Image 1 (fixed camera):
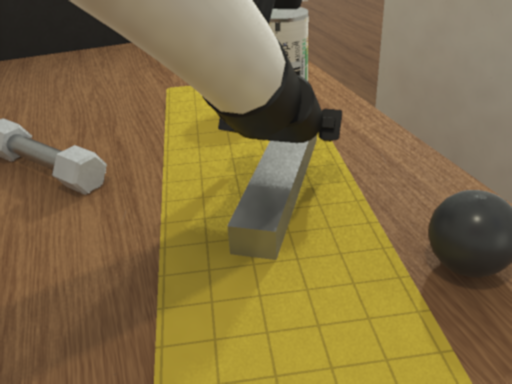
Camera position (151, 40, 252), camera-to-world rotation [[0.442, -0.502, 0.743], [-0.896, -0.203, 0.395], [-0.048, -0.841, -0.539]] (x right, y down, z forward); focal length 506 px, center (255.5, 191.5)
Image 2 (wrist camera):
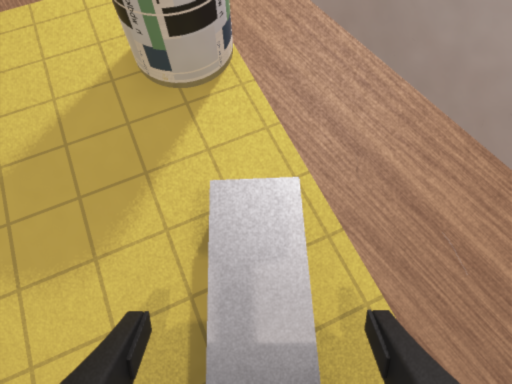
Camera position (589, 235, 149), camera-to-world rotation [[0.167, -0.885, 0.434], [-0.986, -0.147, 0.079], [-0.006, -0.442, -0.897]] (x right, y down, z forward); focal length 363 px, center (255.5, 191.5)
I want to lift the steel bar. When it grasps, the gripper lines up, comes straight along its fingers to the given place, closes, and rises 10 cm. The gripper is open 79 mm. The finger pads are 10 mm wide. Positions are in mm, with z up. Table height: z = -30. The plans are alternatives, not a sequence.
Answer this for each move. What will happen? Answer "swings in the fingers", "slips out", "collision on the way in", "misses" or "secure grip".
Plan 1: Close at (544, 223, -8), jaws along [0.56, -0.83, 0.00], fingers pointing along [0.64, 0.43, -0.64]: slips out
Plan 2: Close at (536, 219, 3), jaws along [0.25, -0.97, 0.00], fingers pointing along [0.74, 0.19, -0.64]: slips out
